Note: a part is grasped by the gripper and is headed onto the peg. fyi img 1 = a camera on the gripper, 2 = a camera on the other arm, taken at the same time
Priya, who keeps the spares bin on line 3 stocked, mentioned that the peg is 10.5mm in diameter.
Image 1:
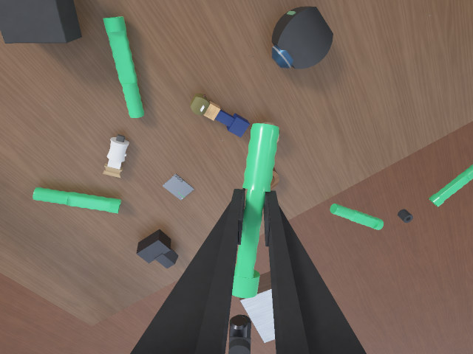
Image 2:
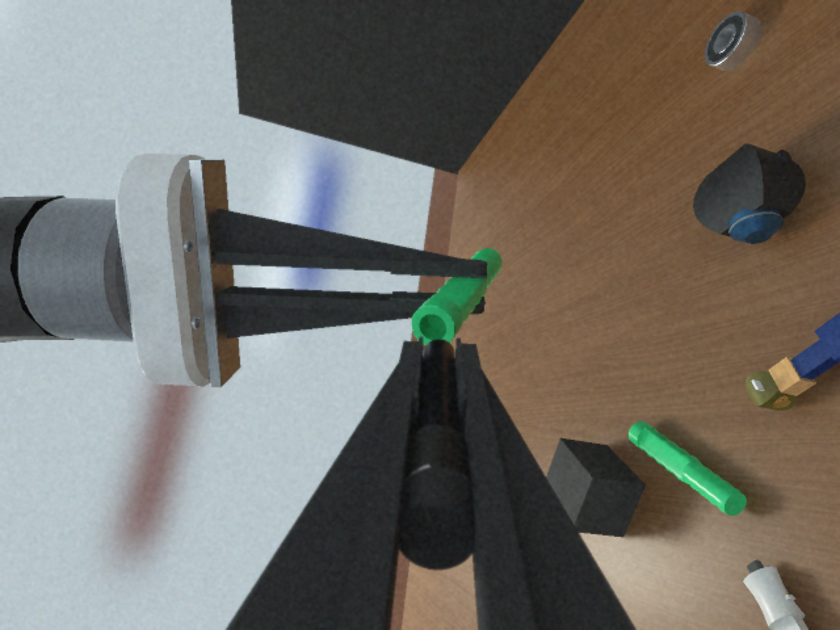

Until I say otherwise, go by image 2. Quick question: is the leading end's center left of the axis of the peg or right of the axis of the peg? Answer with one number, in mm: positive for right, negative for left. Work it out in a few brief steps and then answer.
Leading end at [432, 327], peg at [439, 352]
Gap along the axis ≈ 23.2 mm
Pushed straight on, it lands at [431, 349]
Its miss has a component of 7.4 px left
Scale that way ≈ 2.99 px/mm
Offset = 7.4 / 2.99 = 2.5 mm
So: -2.5

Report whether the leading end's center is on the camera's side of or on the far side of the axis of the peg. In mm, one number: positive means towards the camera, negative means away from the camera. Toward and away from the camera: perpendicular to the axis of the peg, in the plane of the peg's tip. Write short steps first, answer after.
Image 2: leading end at [432, 327], peg at [439, 352]
Image 1: leading end at [241, 291], peg at [238, 320]
Let g be the gap along the axis, d the offset away from image 2's camera, and s the offset to the right in image 2
s ≈ -2.5 mm
In image 2 it looks 9.4 mm out along the axis: 0.36 g - 0.93 d - 0.02 s = 9.4
In image 1 it looks 14.7 mm out along the axis: 0.71 g + 0.03 d + 0.7 s = 14.7
Solving: g = 23.2 mm, d = -1.1 mm
So: +1.1

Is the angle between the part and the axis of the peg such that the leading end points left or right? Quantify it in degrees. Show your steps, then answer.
Leading end at [432, 327]
50 mm back along its center line: [467, 285]
If it were straight, that would be at [434, 293]
The difference has a component of 32.8 px right
At about 2.16 px/mm, that's 32.8 / 2.16 = 15.2 mm
Its rear end leans asin(15.2 / 50) = 18° that way, so its leading end points left
So: left, 18°

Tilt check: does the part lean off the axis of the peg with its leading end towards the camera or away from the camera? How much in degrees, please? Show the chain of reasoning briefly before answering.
Leading end at [432, 327]
50 mm back along its center line: [467, 285]
If it were straight, that would be at [434, 293]
The difference has a component of 9.9 px towards the camera
At about 2.09 px/mm, that's 9.9 / 2.09 = 4.7 mm
Its rear end leans asin(4.7 / 50) = 5° that way, so its leading end points away from the camera
So: away, 5°
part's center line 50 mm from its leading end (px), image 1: [254, 201]
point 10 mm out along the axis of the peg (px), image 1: [239, 306]
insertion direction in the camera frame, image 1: [-0.03, 0.95, 0.32]
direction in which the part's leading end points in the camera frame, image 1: [-0.14, 0.99, 0.02]
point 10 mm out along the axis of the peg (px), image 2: [439, 342]
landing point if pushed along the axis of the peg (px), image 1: [239, 324]

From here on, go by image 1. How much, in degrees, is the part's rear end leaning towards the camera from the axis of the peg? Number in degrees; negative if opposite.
-18

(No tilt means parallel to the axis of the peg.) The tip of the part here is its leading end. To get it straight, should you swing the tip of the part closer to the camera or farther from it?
farther
